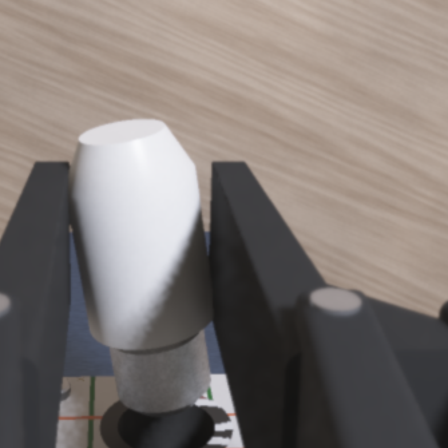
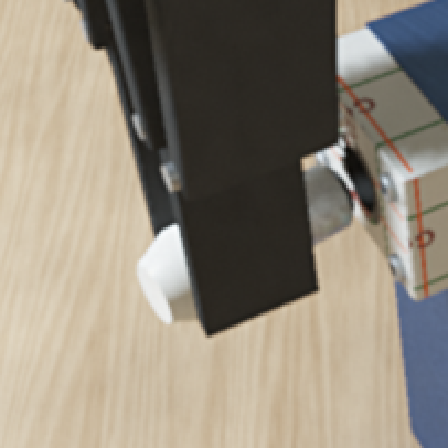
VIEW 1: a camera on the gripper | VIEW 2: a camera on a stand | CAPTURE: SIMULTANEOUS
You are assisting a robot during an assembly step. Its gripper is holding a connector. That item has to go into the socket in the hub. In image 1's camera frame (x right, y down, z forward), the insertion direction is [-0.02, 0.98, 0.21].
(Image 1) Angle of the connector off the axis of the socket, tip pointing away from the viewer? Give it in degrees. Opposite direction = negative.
0
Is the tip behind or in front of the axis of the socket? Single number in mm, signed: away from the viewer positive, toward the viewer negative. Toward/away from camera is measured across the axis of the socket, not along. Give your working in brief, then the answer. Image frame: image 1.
Image 1: tip at [166, 397], socket at [166, 426]
Image 2: tip at [341, 190], socket at [358, 178]
Let g be the gap along the axis, d the offset away from image 1's camera, and s the offset to the right in image 1
s ≈ -0.1 mm
In image 1 it looks 4.2 mm out along the axis: 0.83 g + 0.55 d = 4.2
In image 2 it looks 0.9 mm across the axis (down is positive): 0.67 d - 0.74 s = 0.9
Solving: g = 4.2 mm, d = 1.2 mm
Final answer: 1.2
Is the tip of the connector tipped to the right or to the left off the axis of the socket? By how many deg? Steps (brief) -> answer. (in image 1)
Tip at [166, 397]
30 mm back along its center line: [136, 219]
If it were straight, that would be at [169, 217]
The difference has a component of 33.2 px to the left
At about 6.65 px/mm, that's 33.2 / 6.65 = 5.0 mm
Its rear end leans asin(5.0 / 30) = 10° that way, so its tip points to the right
Final answer: Right, 10 degrees
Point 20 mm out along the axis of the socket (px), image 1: [168, 308]
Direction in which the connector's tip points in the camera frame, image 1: [0.15, 0.97, 0.21]
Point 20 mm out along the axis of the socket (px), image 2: [270, 213]
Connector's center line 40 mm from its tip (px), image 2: [171, 284]
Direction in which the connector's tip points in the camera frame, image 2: [0.77, -0.40, 0.50]
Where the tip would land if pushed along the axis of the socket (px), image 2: [359, 183]
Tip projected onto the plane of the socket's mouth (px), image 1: [165, 421]
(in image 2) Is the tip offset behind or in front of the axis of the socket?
Behind
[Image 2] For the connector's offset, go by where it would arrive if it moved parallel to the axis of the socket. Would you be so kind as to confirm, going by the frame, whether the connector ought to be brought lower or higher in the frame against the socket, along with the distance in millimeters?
Higher, 0.9 mm
